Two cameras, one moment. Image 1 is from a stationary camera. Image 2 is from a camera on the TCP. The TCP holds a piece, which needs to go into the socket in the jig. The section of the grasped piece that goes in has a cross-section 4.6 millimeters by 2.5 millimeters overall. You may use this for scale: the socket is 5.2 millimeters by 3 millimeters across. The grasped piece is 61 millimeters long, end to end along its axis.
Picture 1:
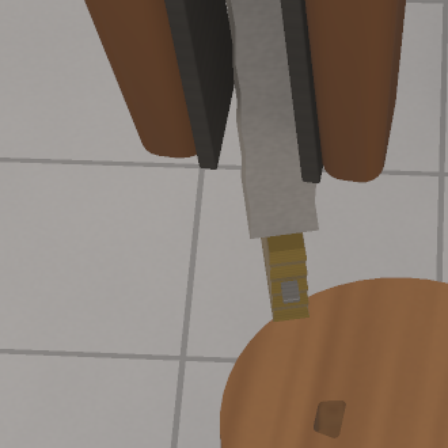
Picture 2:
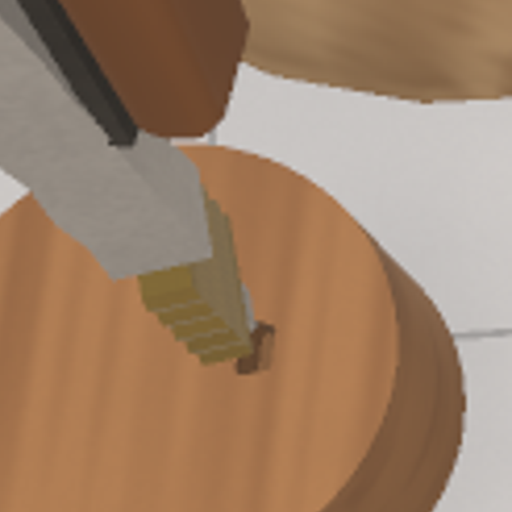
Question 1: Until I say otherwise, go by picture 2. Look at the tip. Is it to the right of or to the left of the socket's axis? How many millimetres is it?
5 mm right
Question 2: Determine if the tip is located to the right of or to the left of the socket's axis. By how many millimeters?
5 mm right
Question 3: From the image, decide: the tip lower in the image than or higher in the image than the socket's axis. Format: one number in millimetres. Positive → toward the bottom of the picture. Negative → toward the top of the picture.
2
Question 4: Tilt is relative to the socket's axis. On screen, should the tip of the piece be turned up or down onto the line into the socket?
up
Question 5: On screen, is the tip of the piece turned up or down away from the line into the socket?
down
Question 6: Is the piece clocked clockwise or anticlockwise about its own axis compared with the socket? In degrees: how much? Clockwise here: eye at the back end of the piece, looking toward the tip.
17.9° anticlockwise
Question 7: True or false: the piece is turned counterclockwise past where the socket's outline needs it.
True
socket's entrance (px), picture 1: (329, 417)
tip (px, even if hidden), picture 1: (285, 296)
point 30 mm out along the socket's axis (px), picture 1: (330, 247)
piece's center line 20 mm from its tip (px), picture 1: (279, 191)
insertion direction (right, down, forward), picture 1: [0.04, 0.58, 0.81]
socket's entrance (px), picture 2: (256, 347)
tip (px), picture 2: (239, 315)
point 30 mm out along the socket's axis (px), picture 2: (116, 249)
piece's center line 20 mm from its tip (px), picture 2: (144, 210)
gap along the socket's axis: 18 mm
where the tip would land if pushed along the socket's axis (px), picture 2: (312, 369)
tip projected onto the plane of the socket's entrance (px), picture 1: (287, 398)
